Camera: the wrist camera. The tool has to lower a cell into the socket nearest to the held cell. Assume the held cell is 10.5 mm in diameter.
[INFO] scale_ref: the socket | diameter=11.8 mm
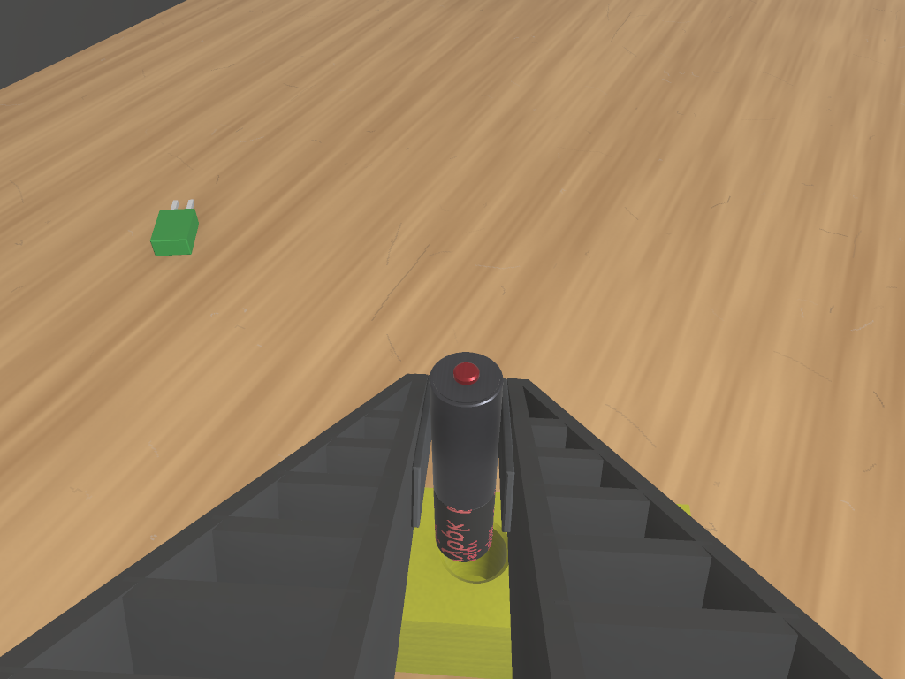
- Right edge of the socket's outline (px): (507, 551)
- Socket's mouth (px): (475, 548)
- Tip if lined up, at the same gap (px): (475, 545)
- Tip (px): (463, 536)
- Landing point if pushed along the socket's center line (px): (463, 540)
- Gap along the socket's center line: 1.1 mm
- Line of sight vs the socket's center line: 28.7°
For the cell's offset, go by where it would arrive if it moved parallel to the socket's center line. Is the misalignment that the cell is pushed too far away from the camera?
Yes
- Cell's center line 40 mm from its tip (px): (465, 395)
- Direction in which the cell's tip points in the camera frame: [0.00, 0.71, 0.71]
